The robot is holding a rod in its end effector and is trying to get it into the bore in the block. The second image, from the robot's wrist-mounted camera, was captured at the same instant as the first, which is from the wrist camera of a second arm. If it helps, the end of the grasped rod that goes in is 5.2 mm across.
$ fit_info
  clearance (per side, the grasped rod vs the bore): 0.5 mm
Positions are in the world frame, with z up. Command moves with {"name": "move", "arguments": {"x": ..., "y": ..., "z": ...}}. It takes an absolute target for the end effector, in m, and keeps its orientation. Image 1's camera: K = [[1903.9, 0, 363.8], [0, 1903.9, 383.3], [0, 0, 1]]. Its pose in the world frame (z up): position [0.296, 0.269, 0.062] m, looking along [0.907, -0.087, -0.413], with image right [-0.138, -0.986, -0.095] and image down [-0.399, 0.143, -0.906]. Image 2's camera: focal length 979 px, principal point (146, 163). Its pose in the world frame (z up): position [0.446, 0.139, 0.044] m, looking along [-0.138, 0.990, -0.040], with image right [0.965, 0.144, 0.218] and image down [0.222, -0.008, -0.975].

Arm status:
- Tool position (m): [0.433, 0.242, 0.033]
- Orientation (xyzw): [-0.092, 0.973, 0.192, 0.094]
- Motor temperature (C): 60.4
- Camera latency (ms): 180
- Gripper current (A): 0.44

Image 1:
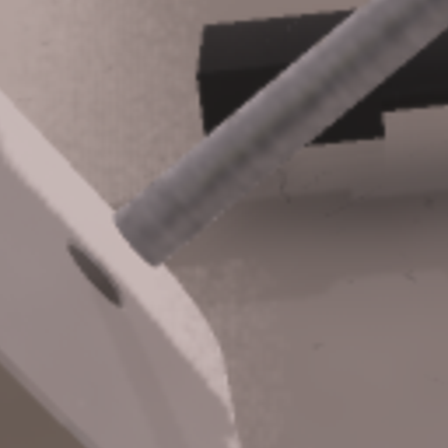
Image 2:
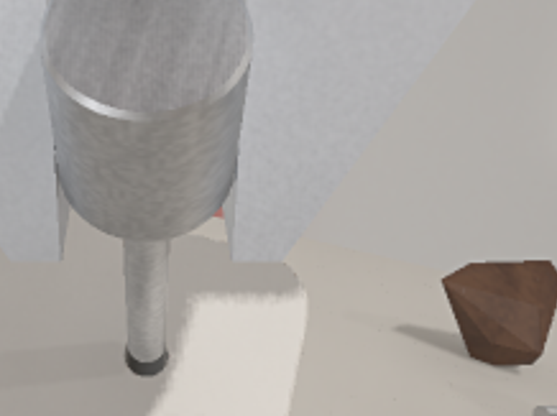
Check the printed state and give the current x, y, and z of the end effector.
[0.433, 0.242, 0.033]
